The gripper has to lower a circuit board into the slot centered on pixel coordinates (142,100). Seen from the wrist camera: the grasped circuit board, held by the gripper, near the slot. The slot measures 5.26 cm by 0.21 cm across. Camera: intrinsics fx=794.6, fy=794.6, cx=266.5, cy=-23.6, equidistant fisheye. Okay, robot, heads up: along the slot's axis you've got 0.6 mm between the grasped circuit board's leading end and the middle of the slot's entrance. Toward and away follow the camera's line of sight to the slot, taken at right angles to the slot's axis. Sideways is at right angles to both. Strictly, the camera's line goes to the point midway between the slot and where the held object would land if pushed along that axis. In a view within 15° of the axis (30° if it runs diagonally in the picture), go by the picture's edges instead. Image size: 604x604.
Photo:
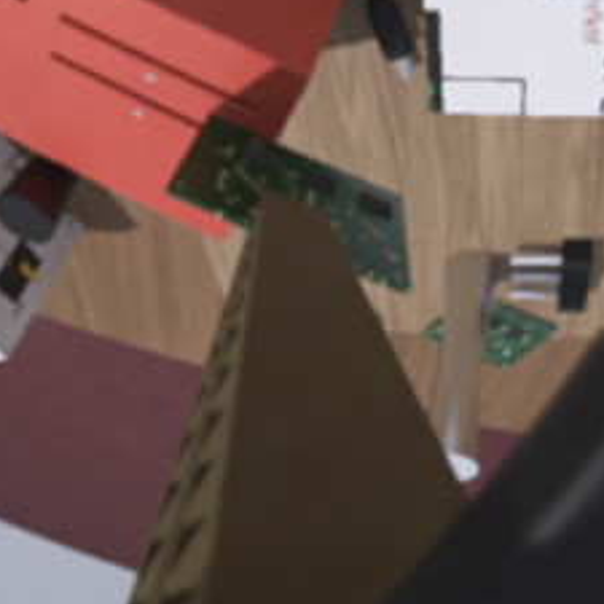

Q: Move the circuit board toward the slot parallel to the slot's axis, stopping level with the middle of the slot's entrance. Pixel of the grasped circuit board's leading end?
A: [305, 155]
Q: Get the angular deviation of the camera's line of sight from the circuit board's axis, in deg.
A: 22°
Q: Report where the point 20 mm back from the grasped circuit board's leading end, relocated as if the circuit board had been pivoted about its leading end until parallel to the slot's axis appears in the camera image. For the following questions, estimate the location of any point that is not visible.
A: [284, 215]
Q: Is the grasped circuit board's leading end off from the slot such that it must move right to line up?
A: No
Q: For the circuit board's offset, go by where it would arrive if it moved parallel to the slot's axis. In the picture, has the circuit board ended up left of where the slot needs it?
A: No
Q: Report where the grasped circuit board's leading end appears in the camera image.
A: [304, 157]
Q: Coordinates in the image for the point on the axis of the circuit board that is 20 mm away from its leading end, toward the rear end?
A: [298, 190]
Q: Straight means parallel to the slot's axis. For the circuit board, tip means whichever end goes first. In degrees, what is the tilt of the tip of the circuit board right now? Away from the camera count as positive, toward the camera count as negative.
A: +23°
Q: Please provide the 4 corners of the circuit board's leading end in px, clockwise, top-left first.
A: [211, 113], [399, 193], [396, 199], [208, 118]
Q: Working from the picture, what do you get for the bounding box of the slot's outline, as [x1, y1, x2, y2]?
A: [52, 53, 237, 147]
